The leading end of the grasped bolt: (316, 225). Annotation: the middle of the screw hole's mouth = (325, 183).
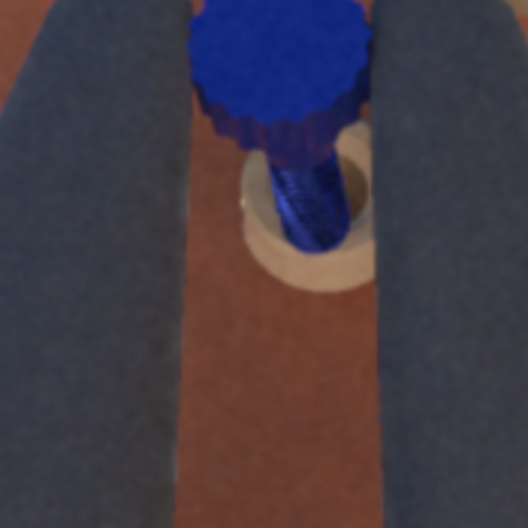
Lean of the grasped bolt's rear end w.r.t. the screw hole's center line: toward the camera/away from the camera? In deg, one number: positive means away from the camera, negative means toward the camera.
0
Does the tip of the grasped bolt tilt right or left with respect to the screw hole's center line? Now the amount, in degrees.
5 degrees right
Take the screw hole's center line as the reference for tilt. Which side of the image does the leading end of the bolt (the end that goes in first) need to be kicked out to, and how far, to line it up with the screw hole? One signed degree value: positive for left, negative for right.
5°
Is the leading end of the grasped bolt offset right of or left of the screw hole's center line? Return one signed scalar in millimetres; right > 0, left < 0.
-0.5
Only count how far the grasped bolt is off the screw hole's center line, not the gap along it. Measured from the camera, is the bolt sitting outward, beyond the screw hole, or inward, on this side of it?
Inward
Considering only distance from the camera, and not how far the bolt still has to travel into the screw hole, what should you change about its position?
Move it farther from the camera
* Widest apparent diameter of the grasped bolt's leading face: 71 px
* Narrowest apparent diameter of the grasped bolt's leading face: 63 px
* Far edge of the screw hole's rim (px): (324, 144)
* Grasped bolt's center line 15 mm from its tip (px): (288, 92)
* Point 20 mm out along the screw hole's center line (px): (323, 3)
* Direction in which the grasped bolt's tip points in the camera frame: [0.11, 0.60, 0.79]
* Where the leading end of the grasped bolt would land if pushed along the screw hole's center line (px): (317, 251)
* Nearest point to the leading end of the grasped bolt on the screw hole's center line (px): (324, 156)
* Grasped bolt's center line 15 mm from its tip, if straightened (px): (314, 92)
